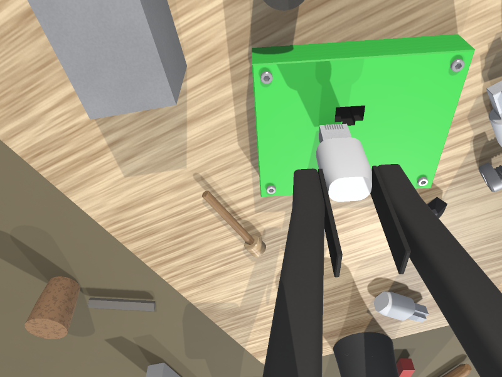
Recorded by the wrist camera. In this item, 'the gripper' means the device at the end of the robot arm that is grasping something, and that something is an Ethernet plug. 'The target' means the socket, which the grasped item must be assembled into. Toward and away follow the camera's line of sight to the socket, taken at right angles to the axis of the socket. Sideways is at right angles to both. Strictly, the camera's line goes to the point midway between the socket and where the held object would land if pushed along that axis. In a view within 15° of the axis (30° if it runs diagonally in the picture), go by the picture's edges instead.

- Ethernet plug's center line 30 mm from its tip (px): [345, 174]
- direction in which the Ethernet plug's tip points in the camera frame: [-0.01, -0.66, 0.75]
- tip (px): [332, 130]
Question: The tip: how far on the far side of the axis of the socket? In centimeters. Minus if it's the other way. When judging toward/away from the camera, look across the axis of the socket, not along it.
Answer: +0.32
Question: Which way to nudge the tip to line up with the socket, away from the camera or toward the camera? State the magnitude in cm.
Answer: toward, 0.32 cm
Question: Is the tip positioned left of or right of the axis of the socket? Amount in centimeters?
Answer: left, 0.90 cm
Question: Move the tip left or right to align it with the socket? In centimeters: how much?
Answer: right, 0.90 cm
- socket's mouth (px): [349, 113]
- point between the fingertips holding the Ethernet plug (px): [345, 178]
